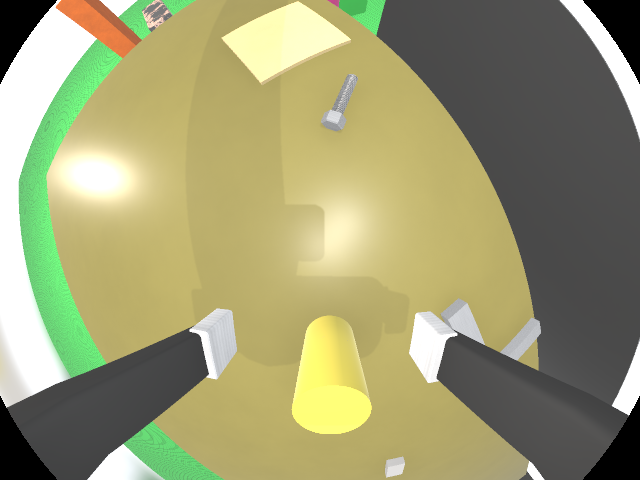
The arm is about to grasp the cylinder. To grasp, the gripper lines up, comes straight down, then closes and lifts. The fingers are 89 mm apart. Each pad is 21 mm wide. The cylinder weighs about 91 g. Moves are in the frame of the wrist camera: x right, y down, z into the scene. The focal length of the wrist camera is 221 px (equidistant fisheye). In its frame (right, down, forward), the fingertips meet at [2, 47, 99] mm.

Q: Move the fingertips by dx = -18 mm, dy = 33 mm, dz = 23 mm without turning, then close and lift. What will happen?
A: It's held firmly, and lifts cleanly.

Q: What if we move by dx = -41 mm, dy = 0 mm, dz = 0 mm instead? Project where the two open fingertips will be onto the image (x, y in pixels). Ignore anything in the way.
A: [171, 321] and [330, 339]

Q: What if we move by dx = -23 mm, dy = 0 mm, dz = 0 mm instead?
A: [196, 326] and [367, 338]
